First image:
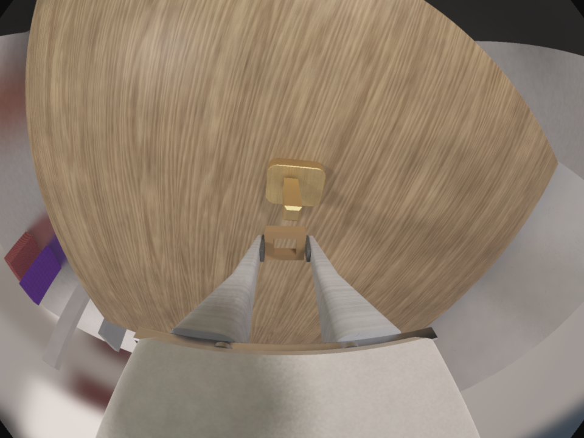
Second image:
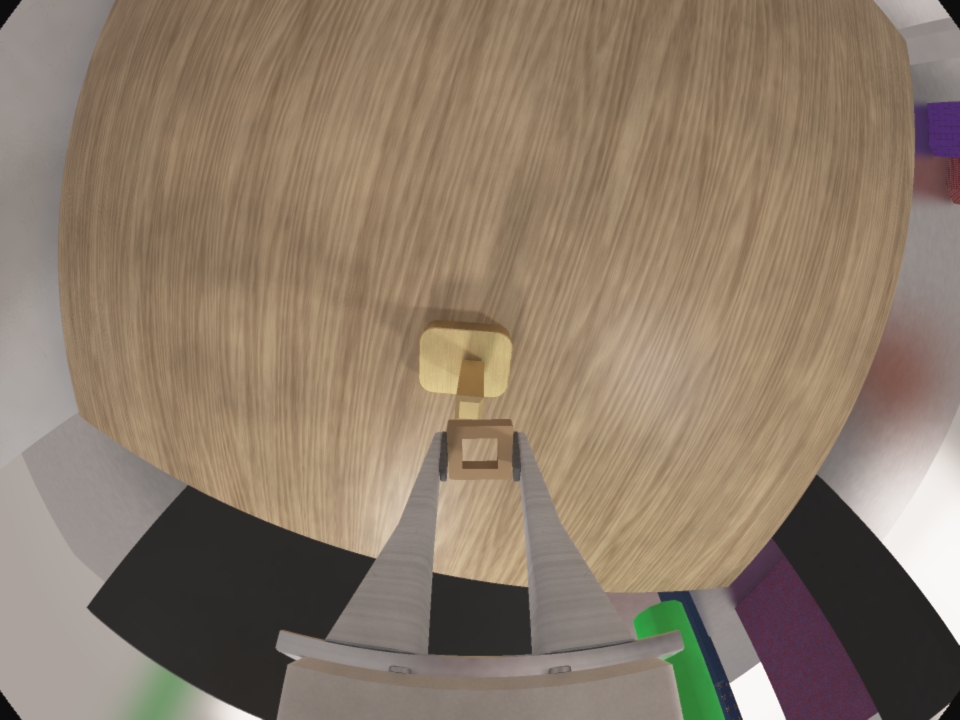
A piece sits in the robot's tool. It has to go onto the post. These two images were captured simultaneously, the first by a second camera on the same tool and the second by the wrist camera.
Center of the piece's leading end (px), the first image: [285, 240]
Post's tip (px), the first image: [292, 215]
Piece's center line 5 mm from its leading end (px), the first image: [285, 246]
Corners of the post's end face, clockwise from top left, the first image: [286, 209], [299, 210], [297, 220], [285, 219]
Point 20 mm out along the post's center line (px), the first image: [293, 233]
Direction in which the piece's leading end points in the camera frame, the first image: [-0.01, -0.62, 0.78]
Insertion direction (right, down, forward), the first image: [-0.04, -0.59, 0.81]
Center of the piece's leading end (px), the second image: [479, 446]
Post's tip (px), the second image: [468, 410]
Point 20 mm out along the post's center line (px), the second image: [466, 434]
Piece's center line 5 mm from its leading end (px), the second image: [480, 453]
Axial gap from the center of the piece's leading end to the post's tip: 27.6 mm
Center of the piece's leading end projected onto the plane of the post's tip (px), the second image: [480, 411]
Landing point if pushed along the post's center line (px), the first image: [284, 214]
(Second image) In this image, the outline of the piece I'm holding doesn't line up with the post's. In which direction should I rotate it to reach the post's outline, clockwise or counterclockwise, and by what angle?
Clockwise, 5°.
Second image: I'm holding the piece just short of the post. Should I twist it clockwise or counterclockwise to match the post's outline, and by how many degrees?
Clockwise, 5 degrees.
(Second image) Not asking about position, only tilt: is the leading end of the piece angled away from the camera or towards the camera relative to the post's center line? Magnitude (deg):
2° away
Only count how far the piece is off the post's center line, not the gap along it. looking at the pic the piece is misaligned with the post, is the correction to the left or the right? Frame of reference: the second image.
to the left
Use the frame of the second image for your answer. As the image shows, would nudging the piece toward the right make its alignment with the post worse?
Yes
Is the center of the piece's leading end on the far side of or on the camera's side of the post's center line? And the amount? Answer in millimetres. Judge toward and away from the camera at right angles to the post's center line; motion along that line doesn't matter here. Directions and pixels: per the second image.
0.3 mm to the far side
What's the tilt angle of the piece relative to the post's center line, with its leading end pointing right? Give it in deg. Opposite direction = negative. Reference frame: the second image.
-1
